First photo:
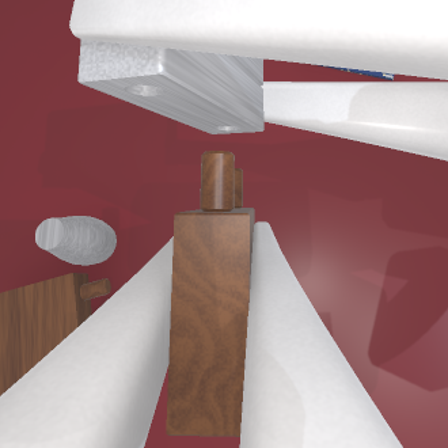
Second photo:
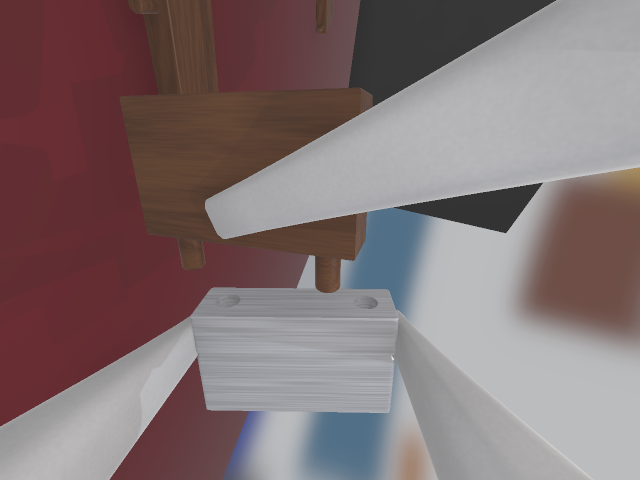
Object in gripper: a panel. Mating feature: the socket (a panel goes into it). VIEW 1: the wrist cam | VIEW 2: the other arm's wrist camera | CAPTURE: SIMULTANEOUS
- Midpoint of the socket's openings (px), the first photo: (194, 113)
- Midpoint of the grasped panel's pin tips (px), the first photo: (226, 162)
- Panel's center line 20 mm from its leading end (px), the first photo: (225, 244)
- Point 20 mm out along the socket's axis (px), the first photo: (192, 200)
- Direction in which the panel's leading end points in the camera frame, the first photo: [0.01, -0.98, 0.17]
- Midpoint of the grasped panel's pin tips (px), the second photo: (256, 276)
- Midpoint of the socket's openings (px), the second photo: (296, 301)
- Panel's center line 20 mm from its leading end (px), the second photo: (250, 208)
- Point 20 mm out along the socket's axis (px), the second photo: (294, 241)
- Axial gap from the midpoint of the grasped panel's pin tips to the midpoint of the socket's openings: 10.6 mm
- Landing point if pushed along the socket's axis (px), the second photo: (259, 308)
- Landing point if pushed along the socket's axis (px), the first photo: (226, 120)
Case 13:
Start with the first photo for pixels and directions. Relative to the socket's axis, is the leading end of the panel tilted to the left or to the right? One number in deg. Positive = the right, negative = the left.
0.4
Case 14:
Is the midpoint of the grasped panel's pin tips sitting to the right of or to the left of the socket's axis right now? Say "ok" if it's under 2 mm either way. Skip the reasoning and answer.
Right
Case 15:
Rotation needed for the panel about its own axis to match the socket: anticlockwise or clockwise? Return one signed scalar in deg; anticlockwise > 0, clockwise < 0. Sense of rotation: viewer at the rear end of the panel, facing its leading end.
16.6
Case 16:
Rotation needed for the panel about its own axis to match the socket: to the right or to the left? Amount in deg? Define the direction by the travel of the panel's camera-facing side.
Left, 16.6°
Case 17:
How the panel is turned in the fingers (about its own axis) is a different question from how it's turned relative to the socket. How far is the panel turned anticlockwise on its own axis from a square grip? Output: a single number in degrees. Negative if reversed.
-1.0
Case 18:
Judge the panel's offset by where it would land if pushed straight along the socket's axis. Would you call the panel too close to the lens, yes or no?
No
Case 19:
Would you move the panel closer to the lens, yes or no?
Yes
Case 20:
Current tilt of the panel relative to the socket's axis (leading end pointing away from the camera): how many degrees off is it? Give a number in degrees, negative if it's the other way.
0.0
